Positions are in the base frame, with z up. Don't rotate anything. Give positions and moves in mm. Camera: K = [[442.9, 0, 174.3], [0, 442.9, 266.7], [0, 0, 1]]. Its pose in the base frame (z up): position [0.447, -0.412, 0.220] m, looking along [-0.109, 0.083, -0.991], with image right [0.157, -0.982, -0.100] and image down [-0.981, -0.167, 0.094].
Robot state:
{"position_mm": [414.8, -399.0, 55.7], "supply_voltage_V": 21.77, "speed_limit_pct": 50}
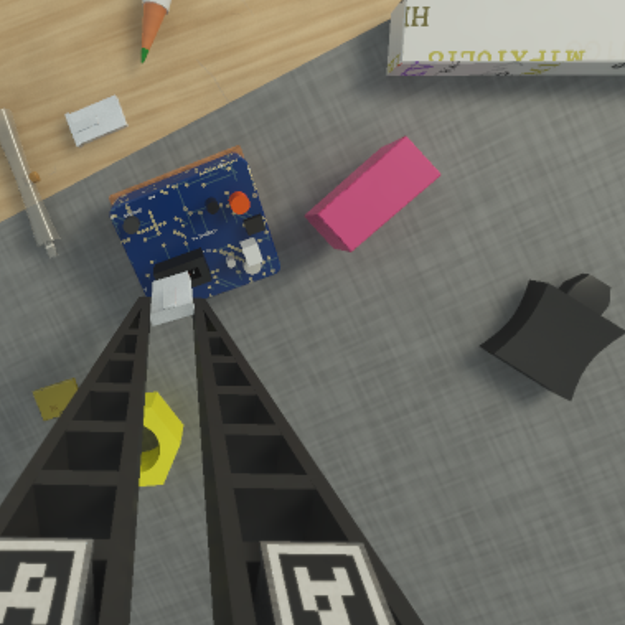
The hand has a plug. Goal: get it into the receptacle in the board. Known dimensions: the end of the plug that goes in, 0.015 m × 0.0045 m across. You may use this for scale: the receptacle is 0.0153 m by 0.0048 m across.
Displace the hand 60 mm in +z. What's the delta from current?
[0.0, 0.0, 60.0]
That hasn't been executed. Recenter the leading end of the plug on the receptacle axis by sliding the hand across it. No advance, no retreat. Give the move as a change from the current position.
[0.2, -4.6, -0.7]
